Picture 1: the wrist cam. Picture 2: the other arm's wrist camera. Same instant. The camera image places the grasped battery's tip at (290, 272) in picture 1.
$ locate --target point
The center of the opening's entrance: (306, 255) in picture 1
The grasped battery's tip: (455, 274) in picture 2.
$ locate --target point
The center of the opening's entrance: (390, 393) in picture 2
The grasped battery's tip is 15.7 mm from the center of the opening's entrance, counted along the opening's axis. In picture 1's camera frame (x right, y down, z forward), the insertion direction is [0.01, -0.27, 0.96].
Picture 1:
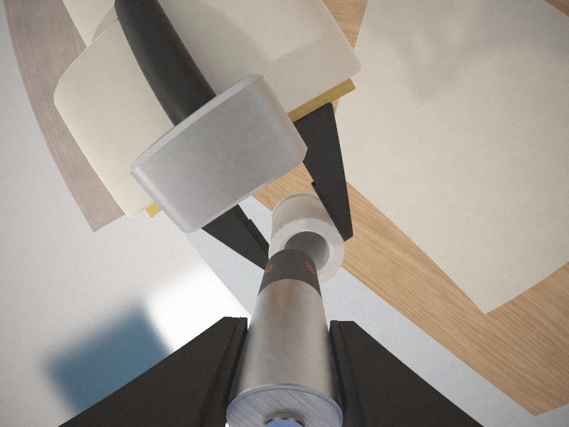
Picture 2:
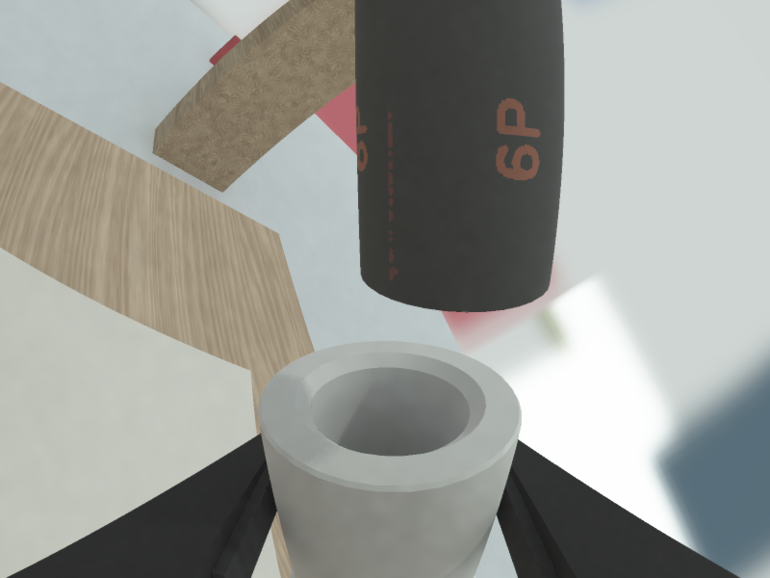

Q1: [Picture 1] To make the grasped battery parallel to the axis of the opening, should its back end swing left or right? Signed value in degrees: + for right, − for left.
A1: 1
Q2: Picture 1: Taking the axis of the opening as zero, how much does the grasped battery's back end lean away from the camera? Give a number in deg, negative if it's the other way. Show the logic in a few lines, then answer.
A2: If it were straight, the grasped battery would be seen about 28° from end-on
It's seen about 22° from end-on
Its back end leans 28 - 22 = 6° closer to the camera, so its leading end points farther from the camera
=> -6
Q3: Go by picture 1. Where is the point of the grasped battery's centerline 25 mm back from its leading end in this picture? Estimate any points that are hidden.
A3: (289, 306)
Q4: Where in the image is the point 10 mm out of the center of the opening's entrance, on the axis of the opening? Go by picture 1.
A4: (308, 265)
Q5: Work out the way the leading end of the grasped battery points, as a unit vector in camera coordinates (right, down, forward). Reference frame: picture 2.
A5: [0.01, 0.93, 0.38]
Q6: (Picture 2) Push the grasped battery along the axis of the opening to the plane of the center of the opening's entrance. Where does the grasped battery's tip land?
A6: (442, 410)
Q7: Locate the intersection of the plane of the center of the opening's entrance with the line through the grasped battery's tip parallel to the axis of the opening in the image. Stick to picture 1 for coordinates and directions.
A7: (290, 255)
